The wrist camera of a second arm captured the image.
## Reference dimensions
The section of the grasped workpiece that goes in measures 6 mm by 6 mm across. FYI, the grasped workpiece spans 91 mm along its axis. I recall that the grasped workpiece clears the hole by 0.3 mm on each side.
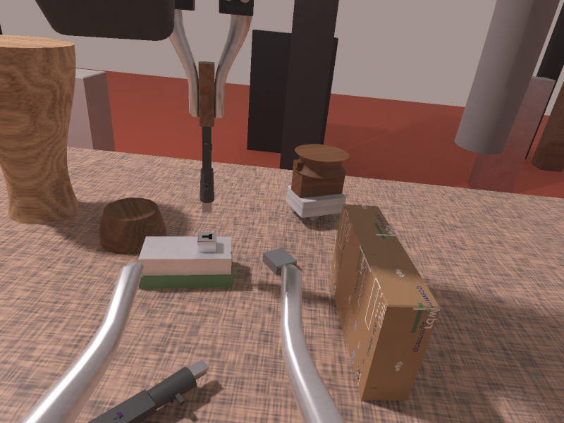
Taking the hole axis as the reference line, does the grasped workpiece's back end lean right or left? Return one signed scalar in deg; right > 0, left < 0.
0
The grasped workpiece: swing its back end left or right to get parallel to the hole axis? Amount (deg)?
0 degrees
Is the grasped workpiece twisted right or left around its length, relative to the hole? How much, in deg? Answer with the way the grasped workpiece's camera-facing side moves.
Hard to tell from this view: probably between 21 degrees left and 28 degrees right. A closer look or another angle would help.
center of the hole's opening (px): (207, 236)
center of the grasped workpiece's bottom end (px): (207, 211)
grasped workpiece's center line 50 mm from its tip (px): (206, 136)
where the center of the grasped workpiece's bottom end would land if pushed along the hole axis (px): (207, 236)
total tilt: 0 degrees
